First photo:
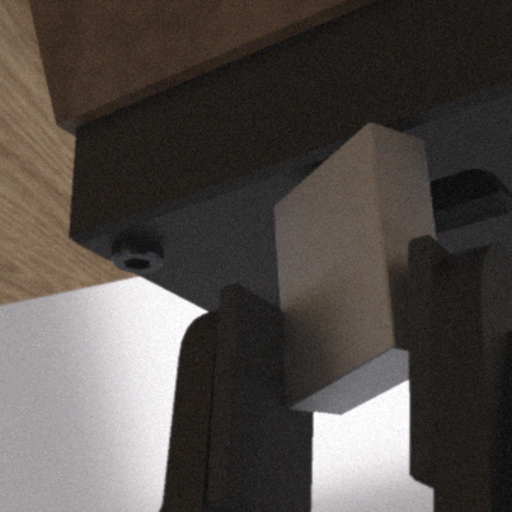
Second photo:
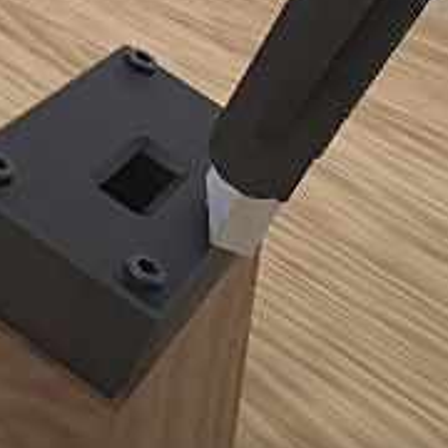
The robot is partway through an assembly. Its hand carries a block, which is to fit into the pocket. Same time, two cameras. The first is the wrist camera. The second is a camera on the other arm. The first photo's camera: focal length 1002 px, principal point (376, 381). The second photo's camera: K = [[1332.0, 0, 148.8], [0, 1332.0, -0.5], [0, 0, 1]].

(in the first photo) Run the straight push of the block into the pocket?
No. Tilt the block's back end 3 deg to the left, pivoting on its leading end. Twist it 25 deg clockwise, as seen from its back end. Shift the block 7.1 mm to the right and 12.5 mm away from the viewer. Then push it straight in.
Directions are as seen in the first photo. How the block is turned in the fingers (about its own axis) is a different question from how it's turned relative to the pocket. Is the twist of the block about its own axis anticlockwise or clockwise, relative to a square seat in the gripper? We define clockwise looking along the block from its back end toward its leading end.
anticlockwise
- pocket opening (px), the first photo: (415, 214)
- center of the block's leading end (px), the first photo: (345, 174)
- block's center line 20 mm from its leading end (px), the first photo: (362, 362)
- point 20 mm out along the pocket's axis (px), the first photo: (425, 384)
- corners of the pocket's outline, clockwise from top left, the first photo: (328, 223), (476, 176), (503, 205), (361, 248)
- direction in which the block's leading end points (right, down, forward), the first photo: [-0.09, -0.94, 0.33]
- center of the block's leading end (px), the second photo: (227, 215)
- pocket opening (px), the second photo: (142, 173)
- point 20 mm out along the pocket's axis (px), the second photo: (201, 70)
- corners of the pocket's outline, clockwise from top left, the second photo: (99, 181), (145, 141), (183, 166), (140, 209)
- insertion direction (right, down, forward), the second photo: [-0.43, 0.82, 0.39]
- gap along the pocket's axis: 1.9 mm
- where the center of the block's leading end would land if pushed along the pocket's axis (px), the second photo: (222, 225)
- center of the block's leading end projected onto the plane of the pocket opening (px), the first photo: (344, 157)
